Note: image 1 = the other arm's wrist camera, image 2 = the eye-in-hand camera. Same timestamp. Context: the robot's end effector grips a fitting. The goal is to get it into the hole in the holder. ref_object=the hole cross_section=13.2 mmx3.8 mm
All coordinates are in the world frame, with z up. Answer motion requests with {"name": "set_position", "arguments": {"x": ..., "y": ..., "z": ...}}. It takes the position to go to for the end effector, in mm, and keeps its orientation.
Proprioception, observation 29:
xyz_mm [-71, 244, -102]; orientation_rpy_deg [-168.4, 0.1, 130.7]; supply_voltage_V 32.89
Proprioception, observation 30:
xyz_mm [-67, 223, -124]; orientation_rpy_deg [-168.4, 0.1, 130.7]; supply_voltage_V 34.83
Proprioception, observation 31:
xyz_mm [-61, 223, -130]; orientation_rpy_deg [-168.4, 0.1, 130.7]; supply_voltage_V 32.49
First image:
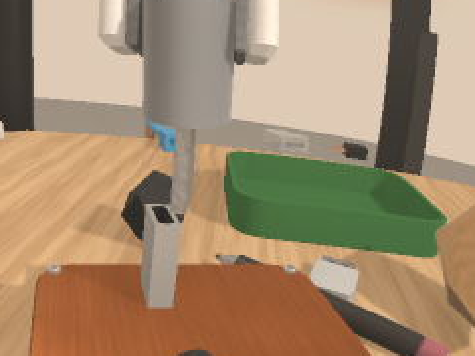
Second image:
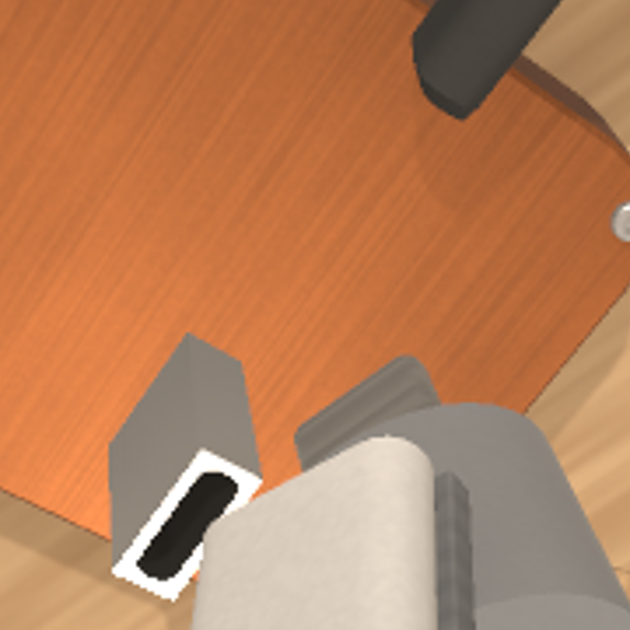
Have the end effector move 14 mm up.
{"name": "set_position", "arguments": {"x": -61, "y": 223, "z": -116}}
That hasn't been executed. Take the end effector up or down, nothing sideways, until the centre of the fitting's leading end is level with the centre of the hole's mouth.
{"name": "set_position", "arguments": {"x": -61, "y": 223, "z": -141}}
